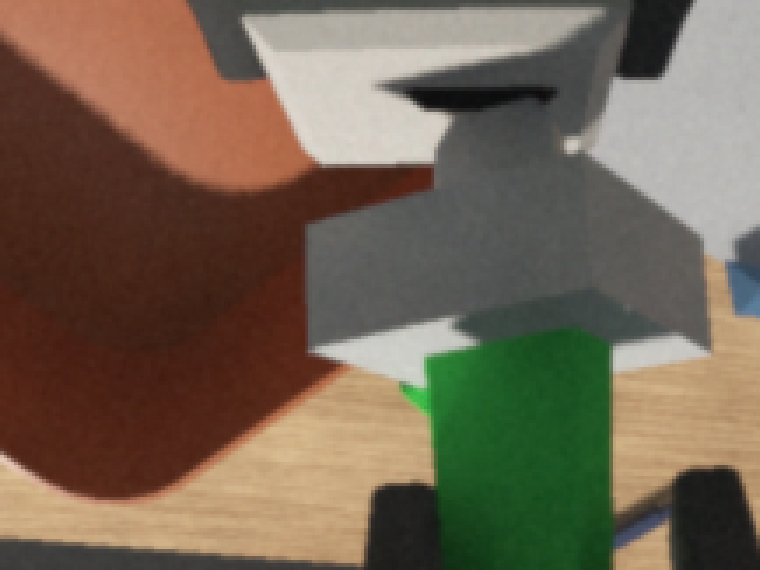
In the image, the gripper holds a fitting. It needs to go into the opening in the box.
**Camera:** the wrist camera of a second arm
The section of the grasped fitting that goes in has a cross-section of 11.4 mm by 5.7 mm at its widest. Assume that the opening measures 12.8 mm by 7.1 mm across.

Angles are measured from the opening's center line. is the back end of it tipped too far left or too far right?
right
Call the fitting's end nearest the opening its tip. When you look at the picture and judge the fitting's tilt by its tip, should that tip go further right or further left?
The tip should go further right.
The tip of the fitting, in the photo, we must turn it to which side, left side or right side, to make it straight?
right
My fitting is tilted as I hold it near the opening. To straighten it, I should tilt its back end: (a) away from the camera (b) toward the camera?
a
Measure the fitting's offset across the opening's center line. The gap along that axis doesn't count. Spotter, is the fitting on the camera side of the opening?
No
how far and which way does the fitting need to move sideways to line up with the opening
1.9 mm left
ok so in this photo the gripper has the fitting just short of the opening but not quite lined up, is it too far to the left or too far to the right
too far to the right
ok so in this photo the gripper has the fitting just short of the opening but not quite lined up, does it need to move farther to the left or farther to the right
farther to the left
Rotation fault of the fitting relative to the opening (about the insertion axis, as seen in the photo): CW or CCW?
CCW
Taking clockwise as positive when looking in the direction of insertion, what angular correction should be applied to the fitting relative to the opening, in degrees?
30°
